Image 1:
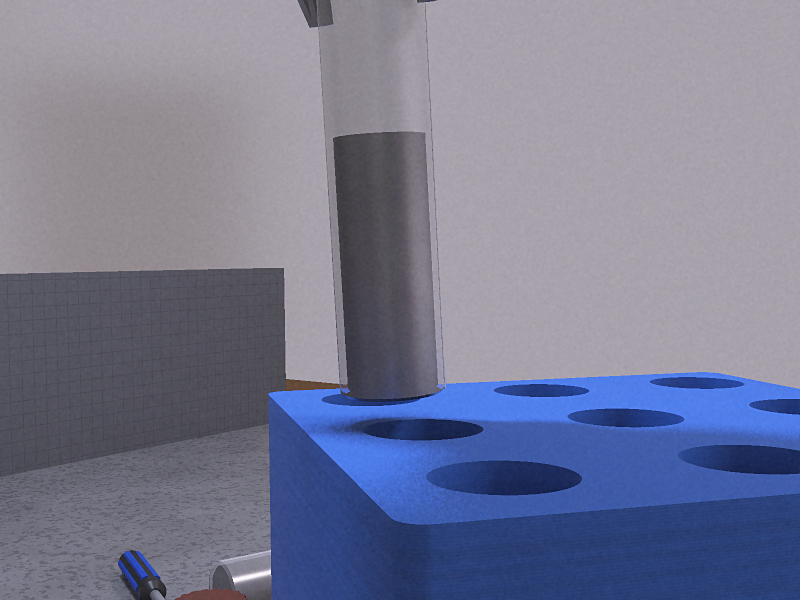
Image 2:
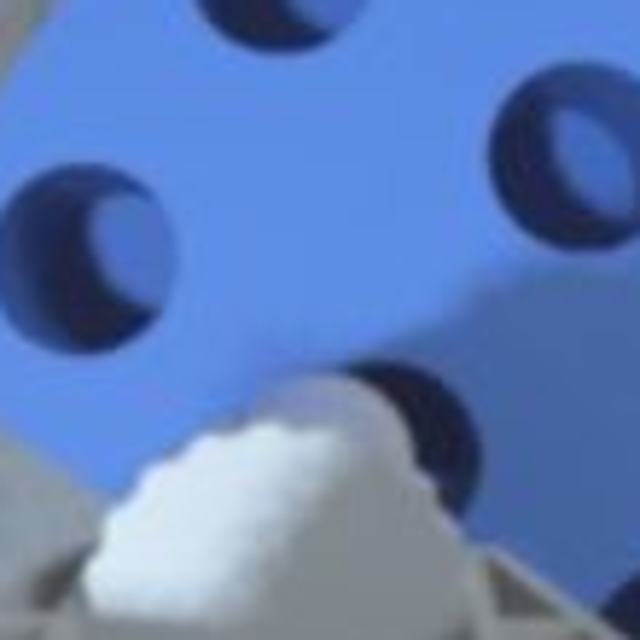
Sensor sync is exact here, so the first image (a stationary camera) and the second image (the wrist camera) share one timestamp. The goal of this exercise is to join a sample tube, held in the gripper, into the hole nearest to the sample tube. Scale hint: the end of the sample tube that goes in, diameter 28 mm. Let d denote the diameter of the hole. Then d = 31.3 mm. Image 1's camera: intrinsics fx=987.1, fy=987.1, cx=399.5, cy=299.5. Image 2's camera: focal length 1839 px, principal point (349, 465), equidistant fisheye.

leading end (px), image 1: (393, 392)
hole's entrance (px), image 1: (422, 429)
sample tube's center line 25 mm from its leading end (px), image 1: (388, 298)
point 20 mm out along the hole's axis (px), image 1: (422, 351)
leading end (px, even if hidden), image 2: (321, 464)
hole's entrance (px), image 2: (383, 459)
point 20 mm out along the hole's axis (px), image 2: (384, 465)
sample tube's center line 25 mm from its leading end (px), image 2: (315, 485)
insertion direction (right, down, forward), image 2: [0.02, -0.05, 1.00]
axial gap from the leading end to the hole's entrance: 9 mm
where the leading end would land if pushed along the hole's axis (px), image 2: (322, 462)
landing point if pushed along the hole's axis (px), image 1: (393, 425)
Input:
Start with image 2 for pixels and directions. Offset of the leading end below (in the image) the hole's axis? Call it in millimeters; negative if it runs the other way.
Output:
0
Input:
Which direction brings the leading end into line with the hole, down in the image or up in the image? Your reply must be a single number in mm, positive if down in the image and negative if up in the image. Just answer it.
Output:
0
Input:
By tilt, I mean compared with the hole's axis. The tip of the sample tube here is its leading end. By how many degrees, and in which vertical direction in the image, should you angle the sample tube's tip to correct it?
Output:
4° down
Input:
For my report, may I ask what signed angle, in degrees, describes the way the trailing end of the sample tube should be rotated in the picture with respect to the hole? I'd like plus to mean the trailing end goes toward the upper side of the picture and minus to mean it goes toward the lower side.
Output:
+4°
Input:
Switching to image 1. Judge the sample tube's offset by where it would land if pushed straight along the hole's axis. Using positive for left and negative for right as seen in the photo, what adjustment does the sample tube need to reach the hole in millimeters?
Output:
-8 mm
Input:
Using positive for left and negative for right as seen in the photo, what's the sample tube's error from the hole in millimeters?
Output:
+8 mm
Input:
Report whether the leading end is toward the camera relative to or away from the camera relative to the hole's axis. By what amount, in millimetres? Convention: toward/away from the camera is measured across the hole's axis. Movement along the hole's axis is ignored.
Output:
away, 6 mm
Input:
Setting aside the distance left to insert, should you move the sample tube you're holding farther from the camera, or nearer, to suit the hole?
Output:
Nearer
